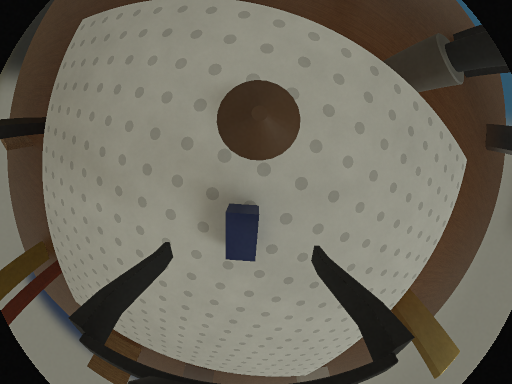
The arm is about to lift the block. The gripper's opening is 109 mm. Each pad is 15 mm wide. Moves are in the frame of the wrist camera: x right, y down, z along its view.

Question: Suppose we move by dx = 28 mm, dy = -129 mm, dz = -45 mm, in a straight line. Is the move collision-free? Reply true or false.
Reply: true
